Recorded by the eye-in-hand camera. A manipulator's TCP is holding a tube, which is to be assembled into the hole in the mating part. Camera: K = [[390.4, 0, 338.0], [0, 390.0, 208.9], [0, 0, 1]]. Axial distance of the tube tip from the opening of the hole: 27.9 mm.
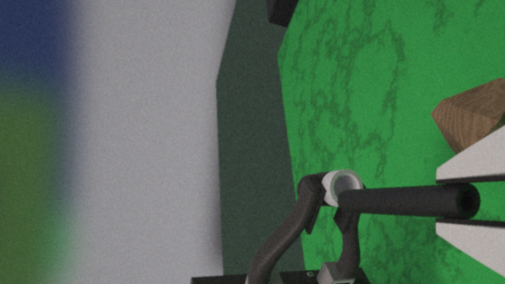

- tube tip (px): (347, 201)
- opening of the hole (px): (346, 188)
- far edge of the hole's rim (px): (357, 187)
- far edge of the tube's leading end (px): (357, 200)
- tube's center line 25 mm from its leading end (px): (379, 201)
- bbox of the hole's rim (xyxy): [335, 175, 357, 200]
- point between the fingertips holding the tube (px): (441, 201)
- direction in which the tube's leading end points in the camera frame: [-0.47, -0.02, 0.88]
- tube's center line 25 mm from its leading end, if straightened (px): (379, 201)
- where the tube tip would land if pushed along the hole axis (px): (320, 201)
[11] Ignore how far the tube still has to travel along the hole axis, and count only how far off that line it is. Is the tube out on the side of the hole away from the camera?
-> No
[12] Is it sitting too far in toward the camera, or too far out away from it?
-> Too far in toward the camera
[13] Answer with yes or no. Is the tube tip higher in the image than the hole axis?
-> no
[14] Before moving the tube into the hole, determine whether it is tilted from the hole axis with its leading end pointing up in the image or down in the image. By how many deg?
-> 0 degrees
